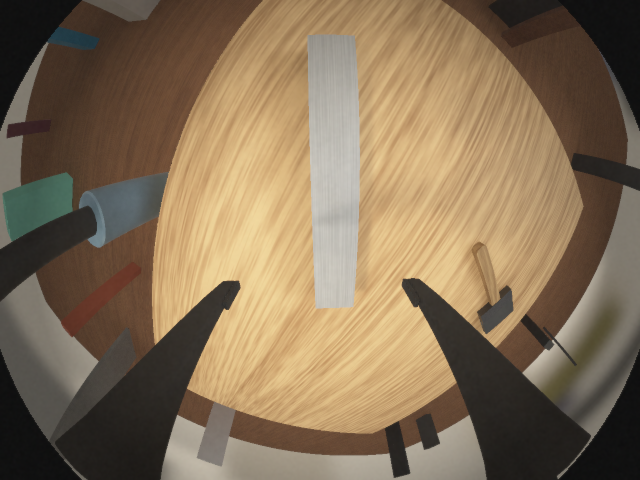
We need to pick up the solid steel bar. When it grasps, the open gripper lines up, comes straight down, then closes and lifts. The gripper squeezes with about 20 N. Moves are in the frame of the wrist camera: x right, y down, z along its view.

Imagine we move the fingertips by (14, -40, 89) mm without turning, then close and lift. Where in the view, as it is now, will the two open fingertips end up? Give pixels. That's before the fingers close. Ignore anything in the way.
(290, 219) and (379, 219)

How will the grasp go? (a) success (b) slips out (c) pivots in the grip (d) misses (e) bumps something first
c

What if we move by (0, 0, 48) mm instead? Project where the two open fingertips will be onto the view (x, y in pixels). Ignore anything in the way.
(264, 270) and (376, 269)

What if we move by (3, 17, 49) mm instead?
(269, 293) and (379, 292)

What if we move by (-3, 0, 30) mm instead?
(253, 274) and (380, 273)

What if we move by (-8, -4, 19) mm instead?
(238, 269) and (377, 268)

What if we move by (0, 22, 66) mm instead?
(270, 293) and (370, 292)

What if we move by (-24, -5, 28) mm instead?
(221, 265) and (347, 265)

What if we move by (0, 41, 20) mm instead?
(257, 339) and (384, 338)

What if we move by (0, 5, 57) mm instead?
(267, 275) and (373, 274)
